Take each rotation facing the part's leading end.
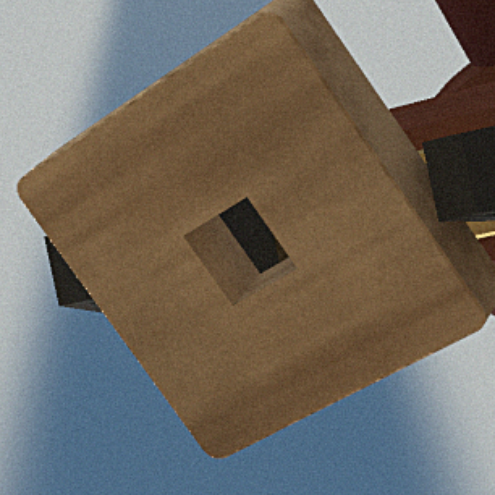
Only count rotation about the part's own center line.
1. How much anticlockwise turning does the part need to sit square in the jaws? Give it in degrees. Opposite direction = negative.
-16
